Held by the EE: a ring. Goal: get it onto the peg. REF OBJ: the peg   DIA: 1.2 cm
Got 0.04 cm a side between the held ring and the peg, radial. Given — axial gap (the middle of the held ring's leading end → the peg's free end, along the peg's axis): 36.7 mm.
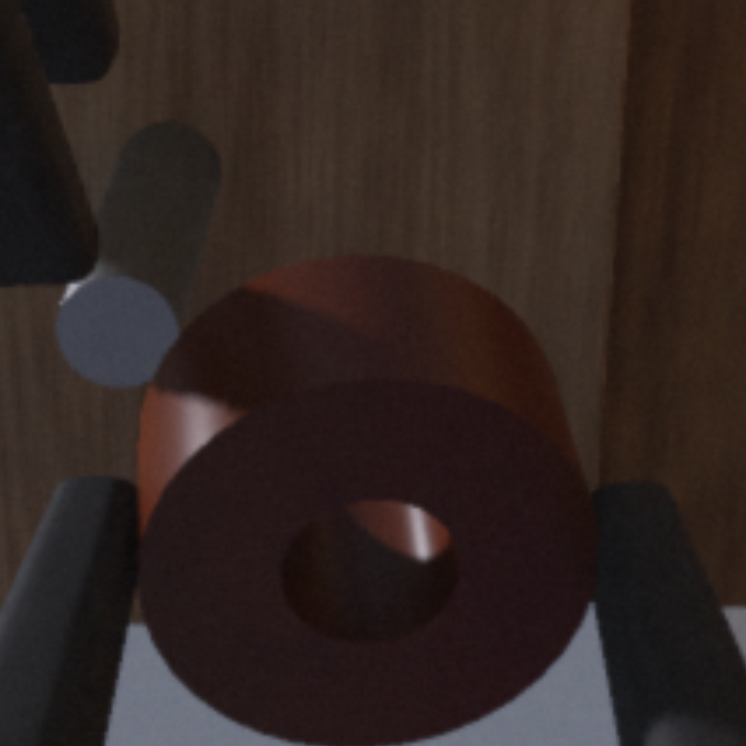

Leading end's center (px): [351, 434]
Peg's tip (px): [117, 332]
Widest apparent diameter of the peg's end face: 123 px
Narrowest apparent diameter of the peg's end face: 109 px
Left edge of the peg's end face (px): [57, 319]
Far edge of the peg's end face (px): [107, 385]
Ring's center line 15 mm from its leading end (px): [368, 558]
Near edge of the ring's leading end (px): [397, 255]
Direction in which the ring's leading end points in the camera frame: [-0.08, -0.42, 0.90]
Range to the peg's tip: 20.6 cm
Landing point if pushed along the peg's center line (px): [367, 241]
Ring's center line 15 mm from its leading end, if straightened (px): [342, 538]
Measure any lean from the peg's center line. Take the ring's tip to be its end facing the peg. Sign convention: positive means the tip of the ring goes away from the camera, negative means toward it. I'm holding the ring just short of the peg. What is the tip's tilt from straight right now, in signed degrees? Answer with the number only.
-5
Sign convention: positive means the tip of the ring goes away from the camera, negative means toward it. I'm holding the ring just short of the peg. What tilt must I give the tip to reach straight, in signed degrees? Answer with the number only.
5
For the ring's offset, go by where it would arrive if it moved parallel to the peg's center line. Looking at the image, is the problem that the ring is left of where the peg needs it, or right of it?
It's right of it.
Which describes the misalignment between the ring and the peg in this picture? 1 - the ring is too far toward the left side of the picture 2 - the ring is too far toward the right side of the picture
2
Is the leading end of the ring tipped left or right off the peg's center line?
Left
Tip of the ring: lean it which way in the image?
Right
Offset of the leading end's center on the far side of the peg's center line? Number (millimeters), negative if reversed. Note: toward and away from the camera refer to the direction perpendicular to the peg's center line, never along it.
-14.9
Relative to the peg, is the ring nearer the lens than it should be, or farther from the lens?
Nearer
